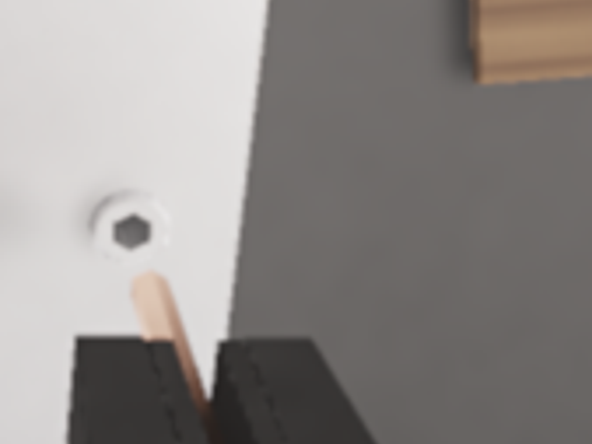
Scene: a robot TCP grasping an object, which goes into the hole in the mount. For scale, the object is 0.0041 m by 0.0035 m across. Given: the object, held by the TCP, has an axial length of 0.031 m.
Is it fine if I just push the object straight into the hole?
Yes. It's lined up and straight, so slide it straight in.
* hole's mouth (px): (132, 232)
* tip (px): (148, 285)
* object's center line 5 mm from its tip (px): (158, 316)
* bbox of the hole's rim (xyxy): [111, 213, 152, 250]
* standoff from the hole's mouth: 0.009 m
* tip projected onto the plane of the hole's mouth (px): (131, 234)
